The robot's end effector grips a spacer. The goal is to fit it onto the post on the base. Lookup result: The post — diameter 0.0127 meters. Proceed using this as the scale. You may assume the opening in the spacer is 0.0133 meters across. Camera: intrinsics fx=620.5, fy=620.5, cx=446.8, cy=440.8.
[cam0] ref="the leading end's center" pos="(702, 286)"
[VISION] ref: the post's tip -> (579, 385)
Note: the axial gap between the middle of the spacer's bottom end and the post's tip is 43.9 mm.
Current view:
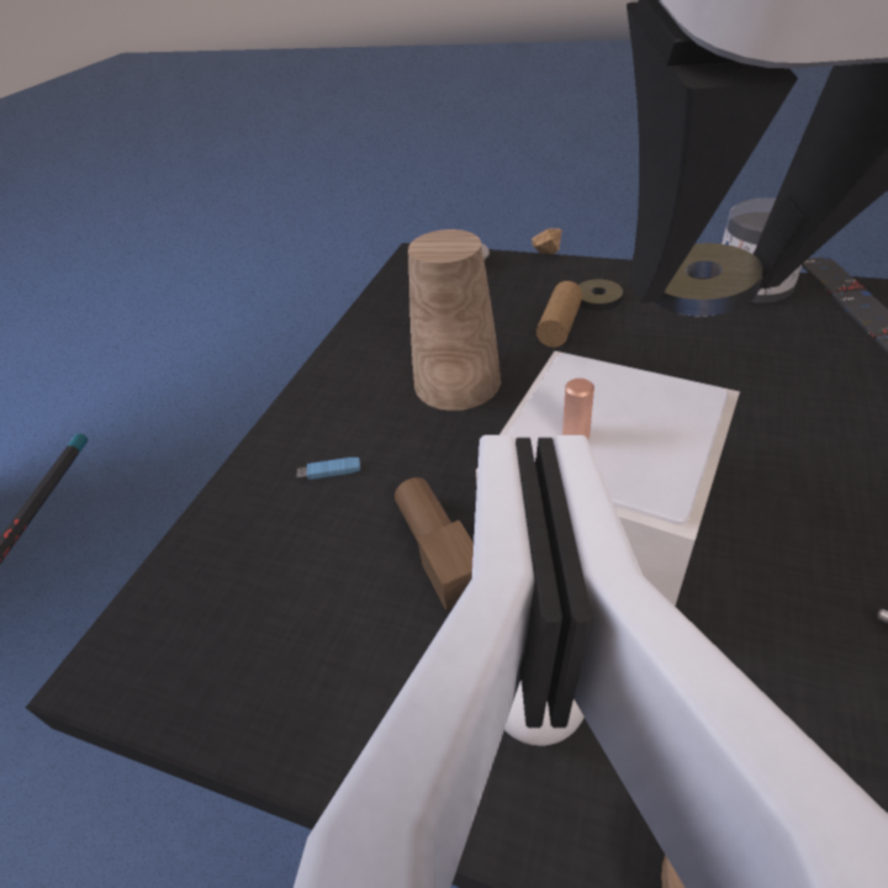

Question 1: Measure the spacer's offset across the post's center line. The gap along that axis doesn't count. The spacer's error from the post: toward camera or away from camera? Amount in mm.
Away from camera, 13.5 mm.

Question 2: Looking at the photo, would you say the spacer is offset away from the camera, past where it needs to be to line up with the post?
Yes

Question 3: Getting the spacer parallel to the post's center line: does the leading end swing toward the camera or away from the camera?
toward

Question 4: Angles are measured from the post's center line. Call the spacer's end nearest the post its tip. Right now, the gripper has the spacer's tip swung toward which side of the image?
Right

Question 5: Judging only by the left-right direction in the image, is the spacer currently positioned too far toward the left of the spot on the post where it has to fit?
No

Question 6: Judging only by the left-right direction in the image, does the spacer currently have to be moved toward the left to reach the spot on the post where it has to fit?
Yes

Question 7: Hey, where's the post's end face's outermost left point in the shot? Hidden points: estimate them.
(568, 383)

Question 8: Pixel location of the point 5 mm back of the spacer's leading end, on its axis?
(703, 275)

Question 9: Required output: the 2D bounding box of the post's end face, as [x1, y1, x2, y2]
[567, 377, 592, 392]

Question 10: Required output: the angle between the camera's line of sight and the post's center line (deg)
52 deg

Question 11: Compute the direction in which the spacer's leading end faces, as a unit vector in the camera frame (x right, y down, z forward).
[0.20, 0.70, 0.68]

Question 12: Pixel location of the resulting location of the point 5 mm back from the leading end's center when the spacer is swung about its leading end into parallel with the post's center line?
(704, 274)

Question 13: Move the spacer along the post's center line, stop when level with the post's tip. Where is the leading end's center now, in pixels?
(682, 377)
